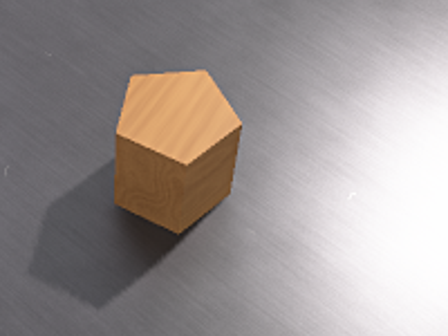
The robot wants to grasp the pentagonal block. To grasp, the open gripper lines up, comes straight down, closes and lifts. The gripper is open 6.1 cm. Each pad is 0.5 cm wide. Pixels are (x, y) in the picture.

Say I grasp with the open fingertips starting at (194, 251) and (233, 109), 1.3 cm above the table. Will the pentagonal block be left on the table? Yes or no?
Yes
